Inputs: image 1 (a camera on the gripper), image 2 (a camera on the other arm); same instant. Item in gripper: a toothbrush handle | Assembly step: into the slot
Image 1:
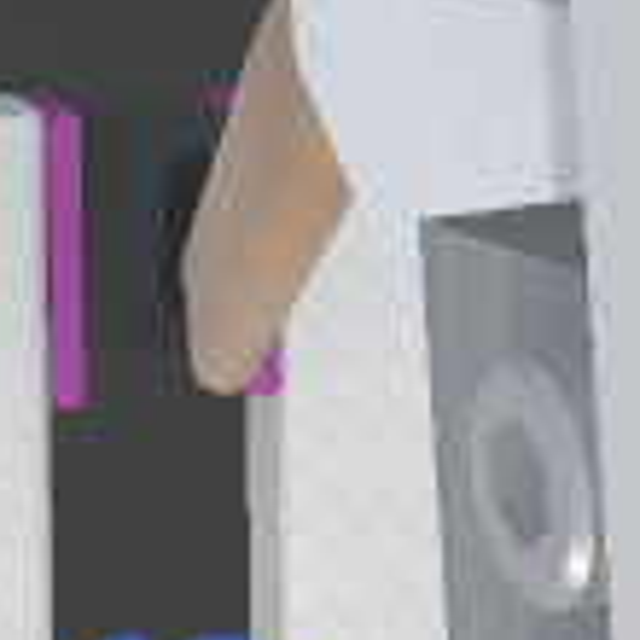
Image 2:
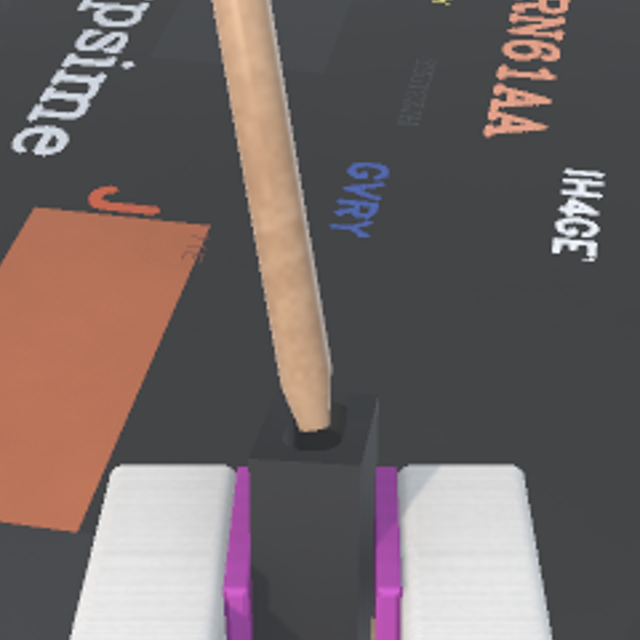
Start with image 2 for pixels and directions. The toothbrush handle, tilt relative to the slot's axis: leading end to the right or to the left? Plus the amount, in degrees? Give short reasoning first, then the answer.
Leading end at (315, 422)
20 mm back along its center line: (273, 180)
If it were straight, that would be at (316, 185)
The difference has a component of 43.5 px to the left
At about 12.74 px/mm, that's 43.5 / 12.74 = 3.4 mm
Its back end leans asin(3.4 / 20) = 10° that way, so its leading end points to the right
Final answer: 10 degrees right
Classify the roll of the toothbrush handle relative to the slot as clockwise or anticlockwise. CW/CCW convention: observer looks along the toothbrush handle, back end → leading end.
Anticlockwise
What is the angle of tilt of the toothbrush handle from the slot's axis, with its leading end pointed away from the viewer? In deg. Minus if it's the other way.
-12
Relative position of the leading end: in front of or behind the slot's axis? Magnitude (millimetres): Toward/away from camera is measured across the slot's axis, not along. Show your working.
Image 2: leading end at (315, 422), slot at (316, 424)
Image 1: leading end at (216, 321), slot at (201, 232)
Let g be the gap along the axis, d the offset away from image 2's camera, and s the offset to the right in image 2
s ≈ -0.1 mm
In image 2 it looks 0.2 mm out along the axis: 0.91 g + 0.41 d = 0.2
In image 1 it looks 5.4 mm across the axis (down is positive): -0.99 d - 0.11 s = 5.4
Solving: g = 2.7 mm, d = -5.4 mm
Final answer: 5.4 mm in front
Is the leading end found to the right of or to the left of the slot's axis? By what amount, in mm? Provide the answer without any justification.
0.1 mm left
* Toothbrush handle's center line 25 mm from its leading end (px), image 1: (246, 250)
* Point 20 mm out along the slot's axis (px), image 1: (289, 236)
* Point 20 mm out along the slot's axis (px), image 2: (317, 200)
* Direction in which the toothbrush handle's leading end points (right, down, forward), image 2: [0.16, 0.94, 0.29]
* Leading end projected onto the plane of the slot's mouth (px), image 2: (315, 450)
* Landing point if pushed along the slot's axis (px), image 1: (205, 319)
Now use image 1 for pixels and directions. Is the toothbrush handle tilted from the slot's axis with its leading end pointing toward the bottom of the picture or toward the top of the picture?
Down
